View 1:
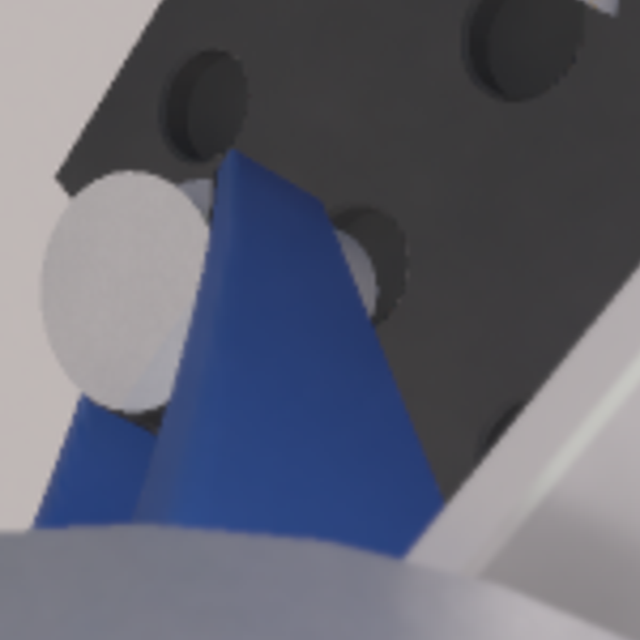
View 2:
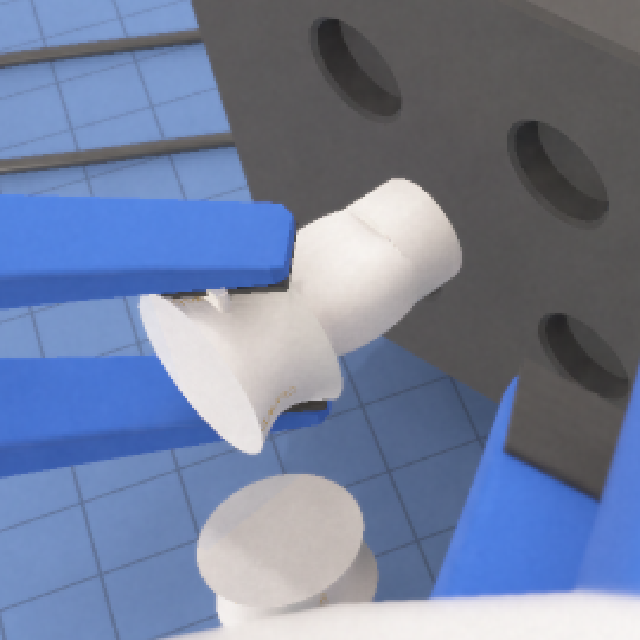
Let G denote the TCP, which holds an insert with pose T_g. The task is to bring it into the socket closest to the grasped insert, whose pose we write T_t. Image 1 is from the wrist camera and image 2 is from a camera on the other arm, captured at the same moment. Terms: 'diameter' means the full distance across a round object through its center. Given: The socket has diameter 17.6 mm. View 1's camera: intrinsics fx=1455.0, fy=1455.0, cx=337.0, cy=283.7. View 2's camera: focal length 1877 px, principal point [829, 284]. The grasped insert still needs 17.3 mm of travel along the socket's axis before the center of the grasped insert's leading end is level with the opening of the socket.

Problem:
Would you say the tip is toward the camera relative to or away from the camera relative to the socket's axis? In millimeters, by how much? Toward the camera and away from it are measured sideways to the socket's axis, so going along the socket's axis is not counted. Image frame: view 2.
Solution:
Away, 7.9 mm

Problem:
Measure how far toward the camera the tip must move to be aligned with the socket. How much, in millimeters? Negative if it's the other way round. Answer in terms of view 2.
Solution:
7.9

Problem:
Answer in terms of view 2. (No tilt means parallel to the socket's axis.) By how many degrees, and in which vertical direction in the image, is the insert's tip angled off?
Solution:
6° down

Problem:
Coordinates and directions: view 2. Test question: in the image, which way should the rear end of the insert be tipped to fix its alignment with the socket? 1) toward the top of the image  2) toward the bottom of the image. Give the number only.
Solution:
2
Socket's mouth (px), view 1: [352, 267]
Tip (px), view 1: [325, 290]
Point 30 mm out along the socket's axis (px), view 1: [209, 243]
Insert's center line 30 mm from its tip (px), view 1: [177, 291]
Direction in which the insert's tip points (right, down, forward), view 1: [0.55, 0.00, 0.84]
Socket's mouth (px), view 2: [557, 175]
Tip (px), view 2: [425, 225]
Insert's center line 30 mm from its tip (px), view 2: [252, 340]
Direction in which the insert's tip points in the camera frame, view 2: [0.67, -0.53, 0.53]
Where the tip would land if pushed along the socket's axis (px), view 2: [507, 158]
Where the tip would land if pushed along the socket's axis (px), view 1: [402, 301]

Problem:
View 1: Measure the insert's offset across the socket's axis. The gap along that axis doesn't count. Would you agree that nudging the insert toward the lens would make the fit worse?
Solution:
Yes
